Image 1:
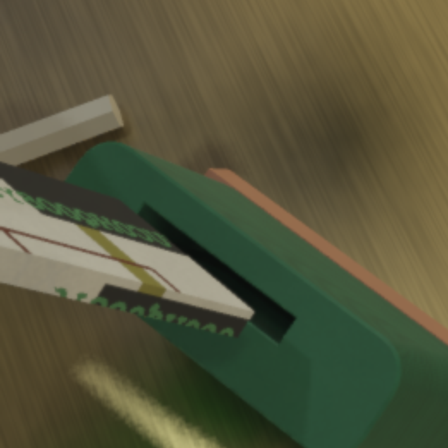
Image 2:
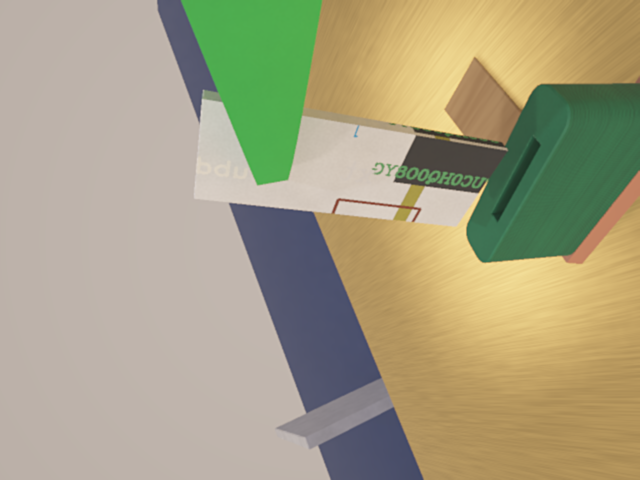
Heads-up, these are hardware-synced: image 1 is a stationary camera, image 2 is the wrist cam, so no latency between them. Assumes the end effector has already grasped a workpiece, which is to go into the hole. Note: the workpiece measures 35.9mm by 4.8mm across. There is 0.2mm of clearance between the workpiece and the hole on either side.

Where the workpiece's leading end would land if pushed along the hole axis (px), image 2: (511, 185)
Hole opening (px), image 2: (513, 182)
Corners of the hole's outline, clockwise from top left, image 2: (532, 135), (540, 144), (497, 222), (491, 213)
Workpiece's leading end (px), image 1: (177, 266)
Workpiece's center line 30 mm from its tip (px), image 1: (48, 230)
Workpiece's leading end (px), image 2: (478, 187)
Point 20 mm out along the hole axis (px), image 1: (150, 254)
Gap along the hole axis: 13.5 mm
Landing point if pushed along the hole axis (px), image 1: (216, 277)
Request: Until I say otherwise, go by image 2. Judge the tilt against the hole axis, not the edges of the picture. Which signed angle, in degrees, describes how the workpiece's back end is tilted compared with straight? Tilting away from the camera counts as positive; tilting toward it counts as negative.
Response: -4°
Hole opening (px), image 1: (209, 272)
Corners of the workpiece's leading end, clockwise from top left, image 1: (119, 199), (255, 312), (238, 338), (103, 223)
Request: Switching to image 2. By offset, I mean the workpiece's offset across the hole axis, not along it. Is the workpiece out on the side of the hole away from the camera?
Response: Yes
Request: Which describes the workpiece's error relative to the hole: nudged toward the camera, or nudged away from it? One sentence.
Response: It's nudged away from the camera.
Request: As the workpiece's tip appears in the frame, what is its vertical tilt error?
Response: Tip tilted down
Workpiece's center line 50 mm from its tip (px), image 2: (348, 169)
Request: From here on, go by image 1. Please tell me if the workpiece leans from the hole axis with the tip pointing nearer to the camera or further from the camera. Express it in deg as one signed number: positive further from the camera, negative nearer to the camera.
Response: -10
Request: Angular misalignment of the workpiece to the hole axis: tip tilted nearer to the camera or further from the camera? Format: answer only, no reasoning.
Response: Nearer
